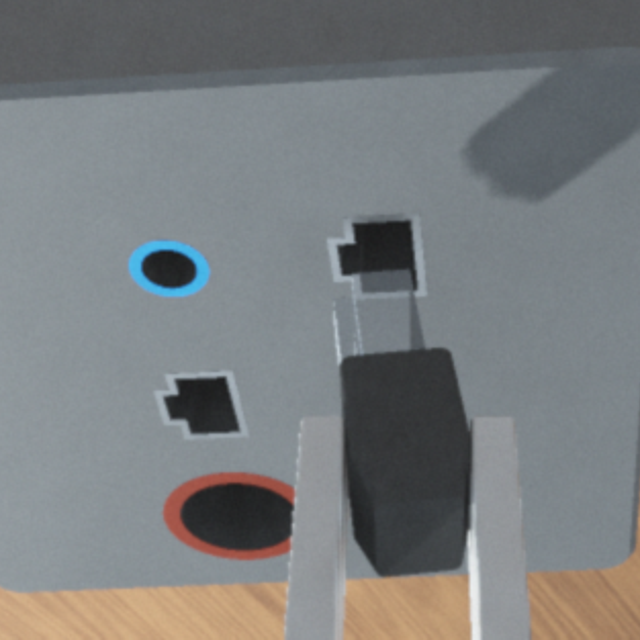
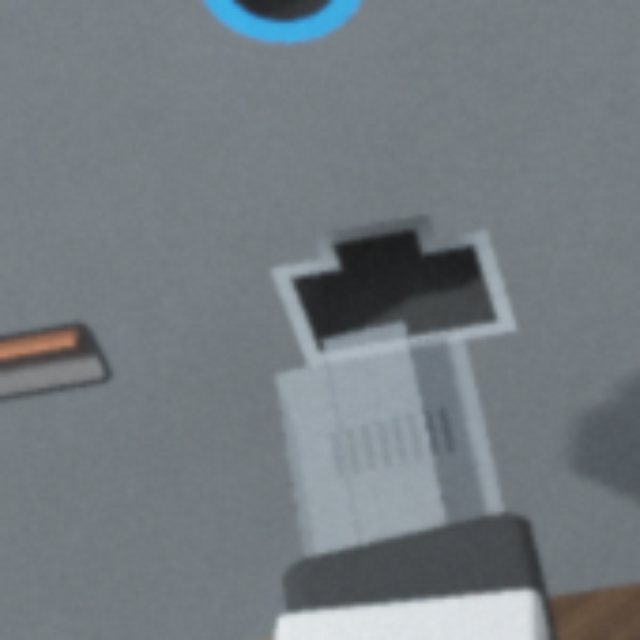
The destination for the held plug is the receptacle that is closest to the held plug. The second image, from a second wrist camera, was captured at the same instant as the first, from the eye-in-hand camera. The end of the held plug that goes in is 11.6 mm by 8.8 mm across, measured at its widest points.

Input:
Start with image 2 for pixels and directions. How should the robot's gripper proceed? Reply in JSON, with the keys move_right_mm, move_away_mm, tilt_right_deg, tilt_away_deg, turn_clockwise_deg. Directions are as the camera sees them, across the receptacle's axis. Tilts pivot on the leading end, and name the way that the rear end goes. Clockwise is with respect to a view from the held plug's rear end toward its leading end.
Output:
{"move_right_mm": 1.0, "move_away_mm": 0.3, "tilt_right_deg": -10, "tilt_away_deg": -5, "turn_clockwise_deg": -4}
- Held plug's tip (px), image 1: [381, 310]
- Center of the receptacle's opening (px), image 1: [386, 257]
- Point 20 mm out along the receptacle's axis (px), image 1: [383, 388]
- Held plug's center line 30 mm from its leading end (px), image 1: [414, 506]
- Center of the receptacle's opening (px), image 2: [395, 299]
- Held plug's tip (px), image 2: [377, 382]
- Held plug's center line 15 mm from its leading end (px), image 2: [417, 587]
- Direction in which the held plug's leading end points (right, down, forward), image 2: [-0.17, -0.71, 0.68]
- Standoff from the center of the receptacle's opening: 7.7 mm
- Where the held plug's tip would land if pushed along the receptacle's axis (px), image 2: [379, 296]
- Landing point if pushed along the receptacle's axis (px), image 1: [382, 263]
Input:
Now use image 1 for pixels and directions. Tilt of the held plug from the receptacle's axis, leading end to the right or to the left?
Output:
Left
